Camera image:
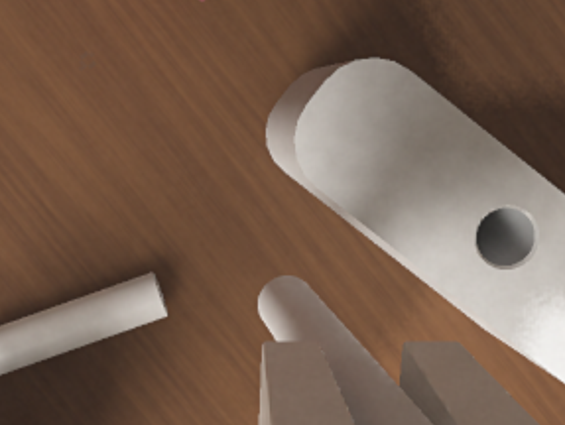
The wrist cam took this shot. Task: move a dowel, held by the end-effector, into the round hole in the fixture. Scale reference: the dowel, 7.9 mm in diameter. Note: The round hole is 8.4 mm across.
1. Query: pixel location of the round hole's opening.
(506, 237)

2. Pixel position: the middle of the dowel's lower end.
(285, 302)

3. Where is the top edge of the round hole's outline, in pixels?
(507, 208)

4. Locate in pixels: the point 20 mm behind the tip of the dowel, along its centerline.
(332, 364)

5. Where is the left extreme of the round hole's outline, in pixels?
(477, 237)

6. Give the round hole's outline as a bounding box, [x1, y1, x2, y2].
[477, 208, 536, 266]

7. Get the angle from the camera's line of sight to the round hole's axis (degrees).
26

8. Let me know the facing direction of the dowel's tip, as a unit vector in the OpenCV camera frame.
[-0.10, -0.18, 0.98]

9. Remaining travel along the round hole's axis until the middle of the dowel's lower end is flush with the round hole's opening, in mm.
3.1 mm

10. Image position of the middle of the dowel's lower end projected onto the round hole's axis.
(516, 241)

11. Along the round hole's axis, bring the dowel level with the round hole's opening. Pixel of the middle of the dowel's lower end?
(281, 297)

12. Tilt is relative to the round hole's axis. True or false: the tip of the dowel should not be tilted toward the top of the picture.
True

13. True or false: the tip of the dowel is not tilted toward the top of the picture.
False

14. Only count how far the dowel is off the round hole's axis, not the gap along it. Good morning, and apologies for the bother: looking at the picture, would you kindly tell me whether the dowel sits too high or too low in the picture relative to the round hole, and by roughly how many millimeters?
Too low, by 8.6 mm

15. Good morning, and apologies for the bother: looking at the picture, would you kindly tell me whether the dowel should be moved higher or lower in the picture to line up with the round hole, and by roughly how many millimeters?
Higher, by 8.6 mm

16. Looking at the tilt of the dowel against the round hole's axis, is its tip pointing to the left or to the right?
Left

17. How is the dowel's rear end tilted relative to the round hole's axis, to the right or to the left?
Right

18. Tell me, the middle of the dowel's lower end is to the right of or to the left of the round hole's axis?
Left

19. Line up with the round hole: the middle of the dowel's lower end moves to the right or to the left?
Right
